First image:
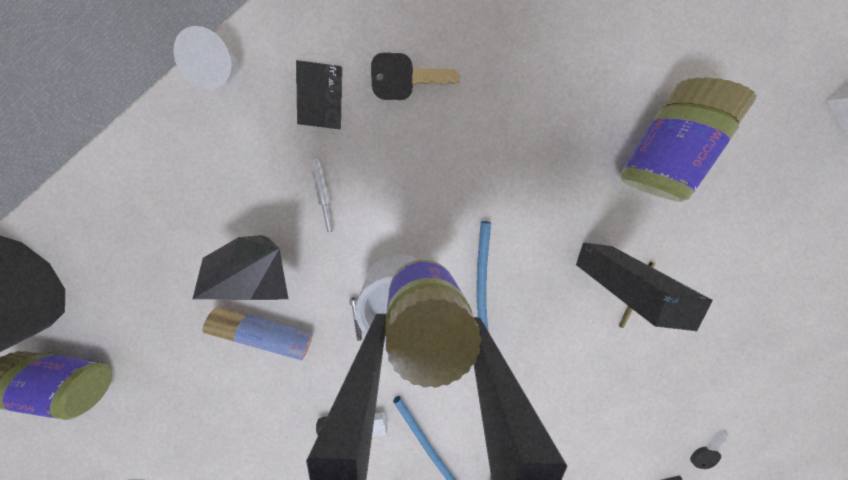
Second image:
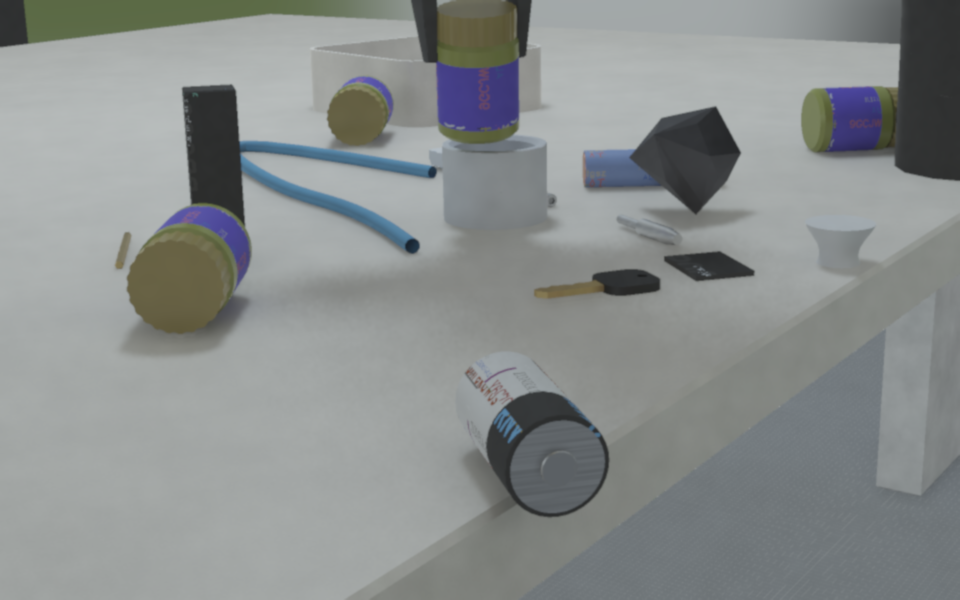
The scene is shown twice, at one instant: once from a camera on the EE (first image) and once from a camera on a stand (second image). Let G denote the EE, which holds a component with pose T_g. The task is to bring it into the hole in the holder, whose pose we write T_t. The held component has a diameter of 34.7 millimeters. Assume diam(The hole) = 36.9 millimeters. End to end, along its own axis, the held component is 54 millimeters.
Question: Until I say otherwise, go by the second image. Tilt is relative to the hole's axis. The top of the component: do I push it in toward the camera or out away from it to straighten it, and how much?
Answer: Out away from the camera, 9.4 degrees

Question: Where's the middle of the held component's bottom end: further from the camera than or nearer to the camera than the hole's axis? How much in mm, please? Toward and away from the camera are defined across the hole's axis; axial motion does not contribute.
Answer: 23.5 mm nearer

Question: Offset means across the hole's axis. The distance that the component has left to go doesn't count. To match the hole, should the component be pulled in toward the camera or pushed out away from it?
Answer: Pushed out

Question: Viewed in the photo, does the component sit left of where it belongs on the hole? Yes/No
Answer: Yes

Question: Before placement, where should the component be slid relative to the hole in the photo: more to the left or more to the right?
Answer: It should be slid more to the right.

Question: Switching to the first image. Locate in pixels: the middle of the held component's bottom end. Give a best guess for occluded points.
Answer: [422, 290]

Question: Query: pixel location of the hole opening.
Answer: [396, 313]

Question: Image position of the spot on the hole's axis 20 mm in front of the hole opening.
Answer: [393, 335]

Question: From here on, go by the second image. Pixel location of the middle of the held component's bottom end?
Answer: [478, 132]

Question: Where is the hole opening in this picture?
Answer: [494, 142]

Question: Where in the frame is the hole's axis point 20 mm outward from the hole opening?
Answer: [493, 97]

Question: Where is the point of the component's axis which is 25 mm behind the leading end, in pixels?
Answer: [477, 75]

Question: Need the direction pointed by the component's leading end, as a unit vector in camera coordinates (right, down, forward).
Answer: [0.02, 0.90, 0.43]

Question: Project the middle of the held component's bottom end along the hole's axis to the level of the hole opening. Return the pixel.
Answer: [479, 152]

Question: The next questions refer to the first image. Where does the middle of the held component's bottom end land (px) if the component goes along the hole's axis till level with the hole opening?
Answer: [422, 282]

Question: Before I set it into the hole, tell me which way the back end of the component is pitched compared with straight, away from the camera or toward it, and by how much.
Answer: Toward the camera by 8.9°
